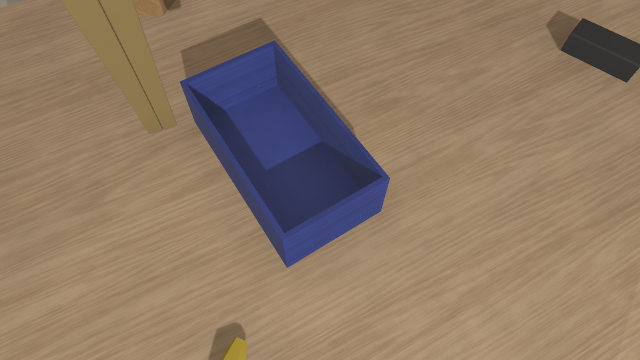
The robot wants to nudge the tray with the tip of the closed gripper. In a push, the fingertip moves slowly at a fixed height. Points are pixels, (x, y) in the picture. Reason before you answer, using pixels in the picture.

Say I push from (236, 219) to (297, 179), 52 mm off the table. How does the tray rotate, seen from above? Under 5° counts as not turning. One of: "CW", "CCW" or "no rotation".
Center of mass: (281, 151)
Looking along the push, its line passes 47 mm right of the center of mass.
Pushing on the right turns it counterclockwise.
Answer: CCW
